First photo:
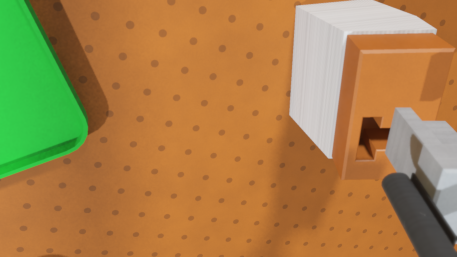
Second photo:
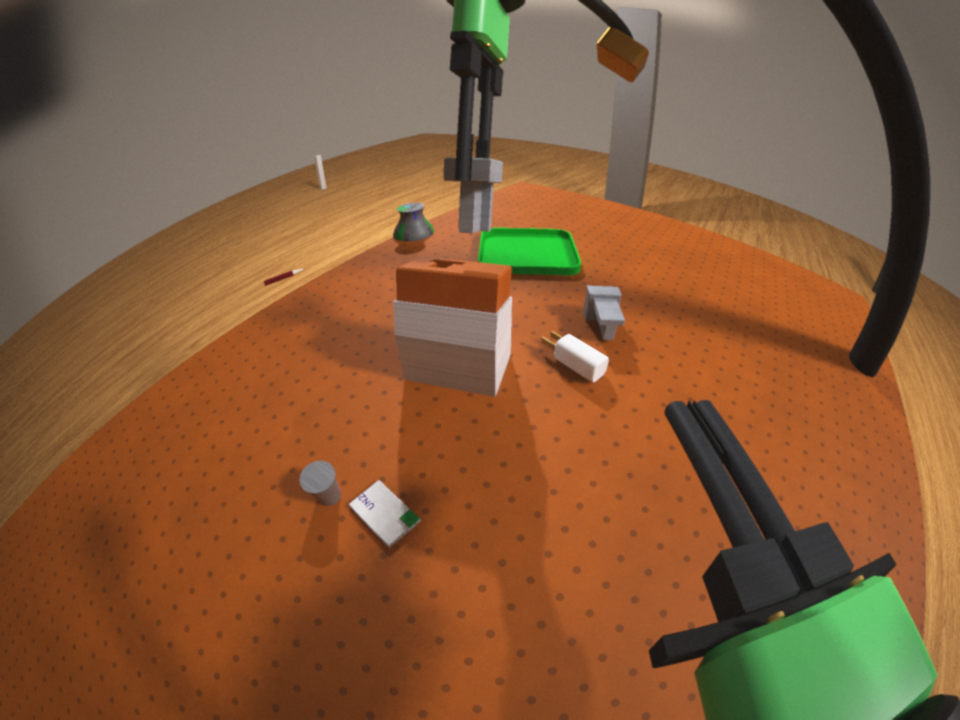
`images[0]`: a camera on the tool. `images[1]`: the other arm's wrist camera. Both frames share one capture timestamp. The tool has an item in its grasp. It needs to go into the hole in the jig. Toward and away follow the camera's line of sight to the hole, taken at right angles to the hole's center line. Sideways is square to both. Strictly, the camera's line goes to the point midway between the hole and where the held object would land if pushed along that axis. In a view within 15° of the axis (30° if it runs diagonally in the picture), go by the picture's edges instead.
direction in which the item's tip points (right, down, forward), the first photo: [-0.01, -0.50, 0.87]
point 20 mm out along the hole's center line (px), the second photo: [444, 238]
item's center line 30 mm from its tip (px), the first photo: [446, 168]
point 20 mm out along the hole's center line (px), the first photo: [398, 160]
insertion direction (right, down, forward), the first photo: [0.00, -0.50, 0.87]
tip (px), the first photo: [415, 130]

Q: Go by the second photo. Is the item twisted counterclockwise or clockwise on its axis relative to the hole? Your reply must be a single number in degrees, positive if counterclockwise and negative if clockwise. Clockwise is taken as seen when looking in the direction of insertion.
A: -1

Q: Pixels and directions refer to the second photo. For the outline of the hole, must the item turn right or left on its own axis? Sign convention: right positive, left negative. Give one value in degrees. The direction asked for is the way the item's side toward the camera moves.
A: 1
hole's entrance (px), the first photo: [384, 139]
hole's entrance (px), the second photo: [443, 263]

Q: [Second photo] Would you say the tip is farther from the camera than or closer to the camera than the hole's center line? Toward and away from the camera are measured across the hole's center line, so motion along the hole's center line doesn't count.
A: closer

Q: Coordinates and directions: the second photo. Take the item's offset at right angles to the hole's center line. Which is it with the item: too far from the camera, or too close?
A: Too close to the camera, 8 mm.

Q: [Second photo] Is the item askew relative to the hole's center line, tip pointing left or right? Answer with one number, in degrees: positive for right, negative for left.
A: 0
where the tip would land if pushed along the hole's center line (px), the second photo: [469, 266]
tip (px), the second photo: [471, 231]
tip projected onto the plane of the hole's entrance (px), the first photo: [394, 103]

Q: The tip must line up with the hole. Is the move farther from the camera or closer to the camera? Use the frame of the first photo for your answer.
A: farther

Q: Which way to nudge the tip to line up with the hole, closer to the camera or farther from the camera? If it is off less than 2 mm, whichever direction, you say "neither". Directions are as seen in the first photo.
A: farther

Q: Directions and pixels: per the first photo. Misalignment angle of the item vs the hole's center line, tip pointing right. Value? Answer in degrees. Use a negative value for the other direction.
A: 0
